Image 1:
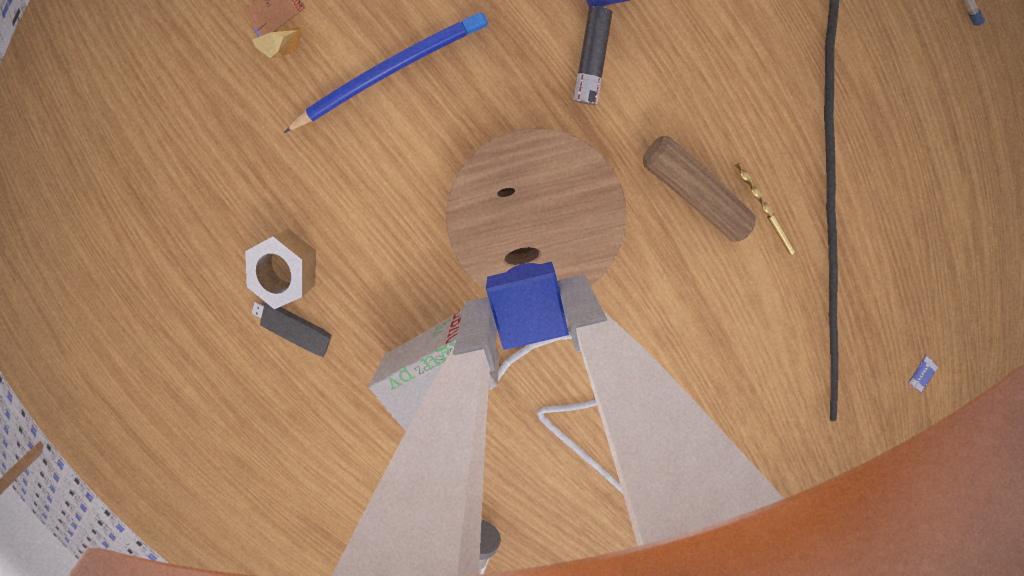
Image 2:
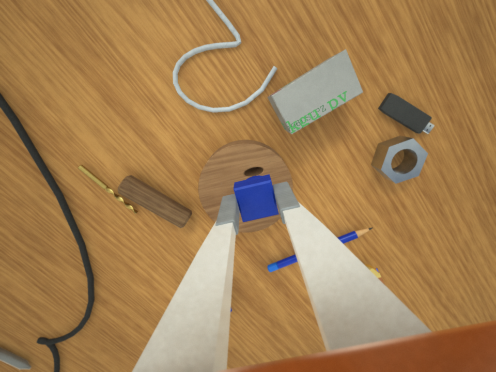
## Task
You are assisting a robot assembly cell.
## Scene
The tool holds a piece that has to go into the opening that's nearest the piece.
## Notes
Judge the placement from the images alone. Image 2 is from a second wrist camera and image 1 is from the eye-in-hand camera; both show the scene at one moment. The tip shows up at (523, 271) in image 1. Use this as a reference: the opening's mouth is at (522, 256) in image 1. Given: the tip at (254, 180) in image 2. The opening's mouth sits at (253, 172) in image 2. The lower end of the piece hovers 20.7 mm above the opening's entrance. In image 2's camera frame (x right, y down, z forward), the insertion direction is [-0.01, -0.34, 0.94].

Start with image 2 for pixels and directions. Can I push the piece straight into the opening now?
Yes. It's lined up and straight, so push it straight in.
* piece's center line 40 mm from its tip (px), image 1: (528, 312)
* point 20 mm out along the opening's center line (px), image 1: (523, 270)
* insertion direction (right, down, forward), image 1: [-0.01, -0.34, 0.94]
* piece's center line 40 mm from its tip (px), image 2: (256, 201)
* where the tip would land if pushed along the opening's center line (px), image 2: (253, 172)
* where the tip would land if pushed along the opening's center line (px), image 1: (522, 256)
